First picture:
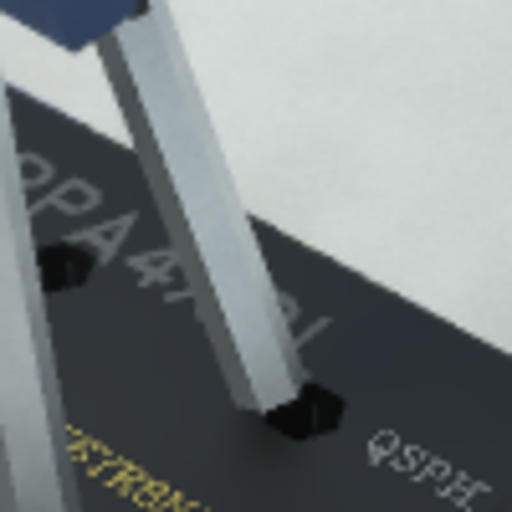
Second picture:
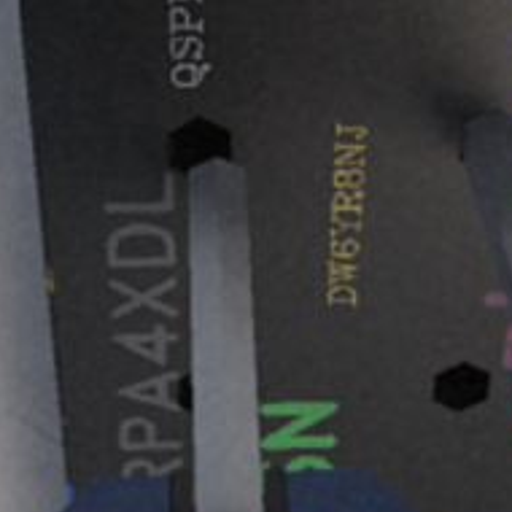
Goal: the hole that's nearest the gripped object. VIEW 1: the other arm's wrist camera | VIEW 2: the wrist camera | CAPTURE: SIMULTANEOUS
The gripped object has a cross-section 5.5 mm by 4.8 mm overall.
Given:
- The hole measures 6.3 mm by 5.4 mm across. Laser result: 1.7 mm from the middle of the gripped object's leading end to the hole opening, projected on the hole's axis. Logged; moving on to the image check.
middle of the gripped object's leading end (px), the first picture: (272, 394)
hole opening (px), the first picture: (305, 411)
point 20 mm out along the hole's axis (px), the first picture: (285, 200)
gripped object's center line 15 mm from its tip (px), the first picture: (205, 218)
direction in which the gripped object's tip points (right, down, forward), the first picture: [0.25, 0.82, 0.51]
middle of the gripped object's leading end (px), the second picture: (217, 178)
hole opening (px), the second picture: (200, 149)
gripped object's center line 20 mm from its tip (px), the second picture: (223, 367)
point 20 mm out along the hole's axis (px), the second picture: (202, 272)
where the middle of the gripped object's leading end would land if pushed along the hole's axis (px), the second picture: (216, 168)
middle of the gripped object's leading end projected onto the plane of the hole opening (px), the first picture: (274, 411)
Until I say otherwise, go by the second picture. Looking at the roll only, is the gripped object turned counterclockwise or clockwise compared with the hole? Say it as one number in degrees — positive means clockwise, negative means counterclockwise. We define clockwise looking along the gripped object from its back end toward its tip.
-1.4
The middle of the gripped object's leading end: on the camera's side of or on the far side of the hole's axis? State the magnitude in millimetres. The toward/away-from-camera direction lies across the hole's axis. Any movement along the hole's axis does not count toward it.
1.8 mm to the far side
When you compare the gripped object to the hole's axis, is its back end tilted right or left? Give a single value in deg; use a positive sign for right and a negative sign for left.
0.2
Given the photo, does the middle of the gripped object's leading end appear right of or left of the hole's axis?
right
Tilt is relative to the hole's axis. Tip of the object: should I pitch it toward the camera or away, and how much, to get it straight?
Away, 18.4°
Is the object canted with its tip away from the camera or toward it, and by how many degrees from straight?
Tip toward the camera, 18.4°
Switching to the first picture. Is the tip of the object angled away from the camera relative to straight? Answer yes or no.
no
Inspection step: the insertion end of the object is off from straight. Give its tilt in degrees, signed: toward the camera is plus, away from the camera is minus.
13.2°
